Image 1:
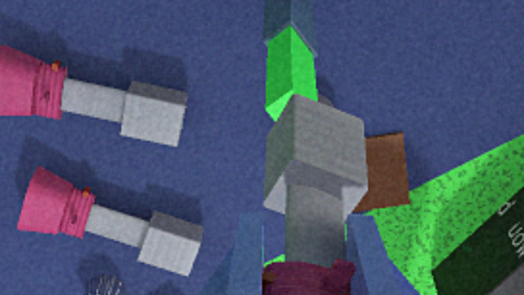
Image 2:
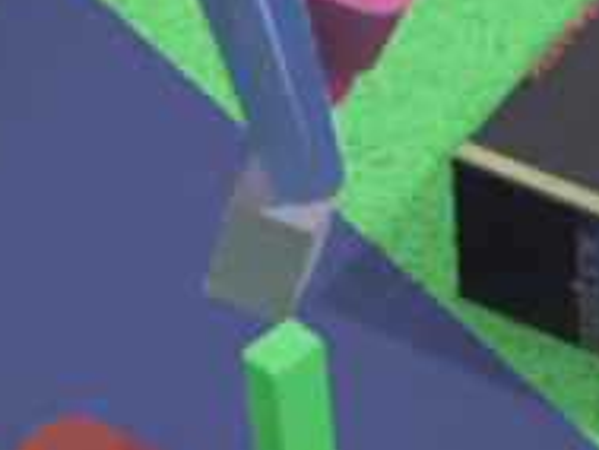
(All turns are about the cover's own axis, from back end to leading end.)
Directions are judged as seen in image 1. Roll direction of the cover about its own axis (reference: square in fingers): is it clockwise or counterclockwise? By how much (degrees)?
24° clockwise
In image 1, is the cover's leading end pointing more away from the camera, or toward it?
away
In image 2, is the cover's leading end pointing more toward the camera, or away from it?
away
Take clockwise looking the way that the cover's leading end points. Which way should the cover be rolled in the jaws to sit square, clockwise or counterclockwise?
counterclockwise
